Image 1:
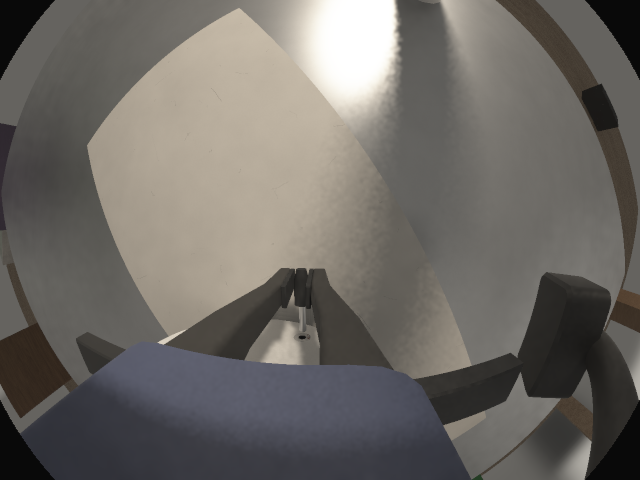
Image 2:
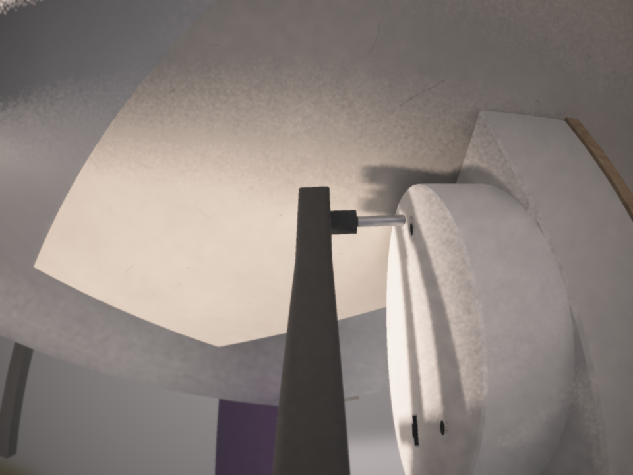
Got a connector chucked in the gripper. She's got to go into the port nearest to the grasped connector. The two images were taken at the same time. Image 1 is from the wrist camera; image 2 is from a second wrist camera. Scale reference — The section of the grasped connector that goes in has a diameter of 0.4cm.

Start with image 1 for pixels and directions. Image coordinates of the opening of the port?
(302, 337)

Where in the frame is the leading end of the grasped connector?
(303, 331)

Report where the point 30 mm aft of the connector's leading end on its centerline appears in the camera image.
(301, 284)

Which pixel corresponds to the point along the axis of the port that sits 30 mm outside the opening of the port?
(300, 290)

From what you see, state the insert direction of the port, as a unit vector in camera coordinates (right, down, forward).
[0.01, 0.99, 0.11]

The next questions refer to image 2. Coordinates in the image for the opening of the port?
(411, 229)

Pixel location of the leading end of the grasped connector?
(404, 220)

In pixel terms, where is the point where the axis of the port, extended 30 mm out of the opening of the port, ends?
(329, 232)

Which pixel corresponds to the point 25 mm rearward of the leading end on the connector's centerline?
(337, 222)

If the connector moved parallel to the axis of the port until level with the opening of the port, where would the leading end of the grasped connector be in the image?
(409, 219)

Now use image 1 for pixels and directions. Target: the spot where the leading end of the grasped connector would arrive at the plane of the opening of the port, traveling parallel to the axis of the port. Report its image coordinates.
(303, 333)

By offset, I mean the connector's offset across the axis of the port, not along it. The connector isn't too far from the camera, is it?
Yes, it is.

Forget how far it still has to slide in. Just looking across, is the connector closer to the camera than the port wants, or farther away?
farther away
